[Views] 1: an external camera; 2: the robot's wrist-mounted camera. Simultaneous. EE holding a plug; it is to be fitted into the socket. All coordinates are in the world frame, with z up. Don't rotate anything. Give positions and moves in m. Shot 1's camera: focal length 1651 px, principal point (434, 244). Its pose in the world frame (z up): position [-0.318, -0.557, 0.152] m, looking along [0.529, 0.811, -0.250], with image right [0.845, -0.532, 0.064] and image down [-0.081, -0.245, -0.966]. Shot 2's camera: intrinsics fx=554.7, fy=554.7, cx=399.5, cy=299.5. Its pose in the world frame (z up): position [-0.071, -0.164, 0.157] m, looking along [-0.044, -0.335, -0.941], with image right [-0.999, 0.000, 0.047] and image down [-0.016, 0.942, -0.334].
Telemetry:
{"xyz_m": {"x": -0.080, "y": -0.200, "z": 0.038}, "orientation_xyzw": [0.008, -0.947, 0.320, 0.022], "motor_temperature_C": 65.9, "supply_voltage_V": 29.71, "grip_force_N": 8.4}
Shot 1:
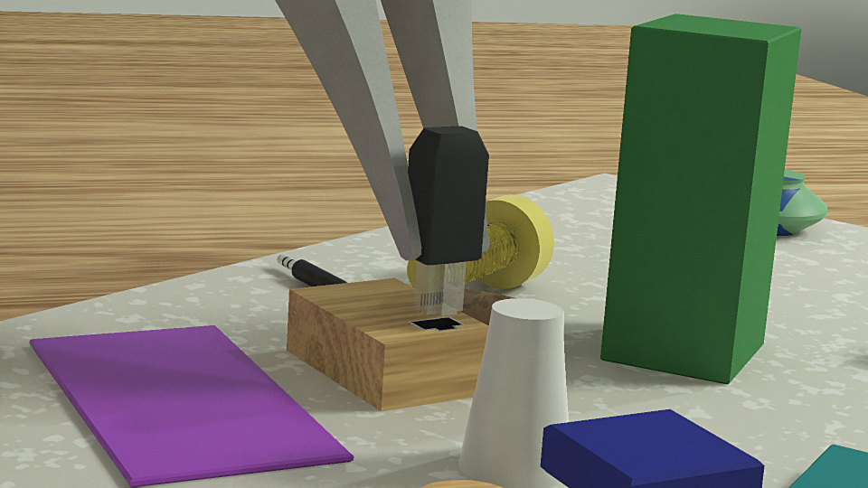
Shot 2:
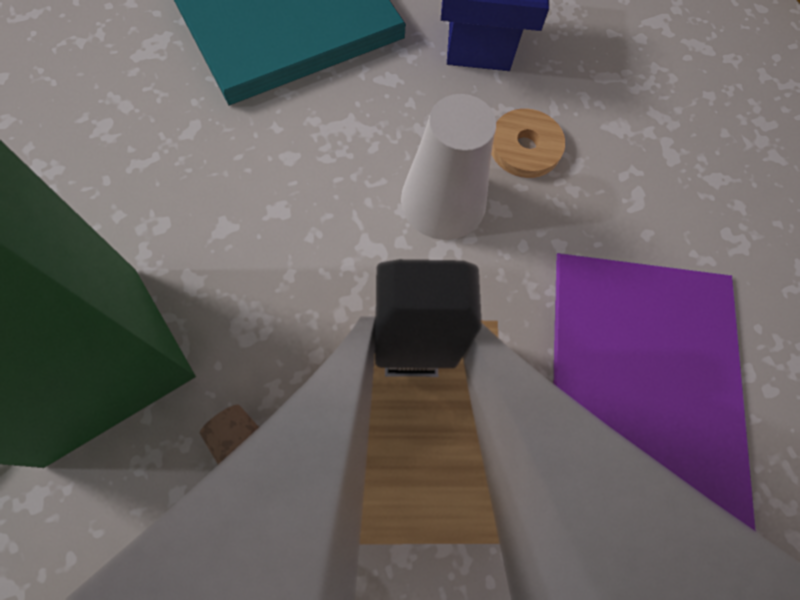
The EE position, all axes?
{"x": -0.080, "y": -0.200, "z": 0.038}
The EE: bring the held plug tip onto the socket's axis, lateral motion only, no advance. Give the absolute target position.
{"x": -0.080, "y": -0.200, "z": 0.038}
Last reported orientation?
[0.008, -0.947, 0.320, 0.022]
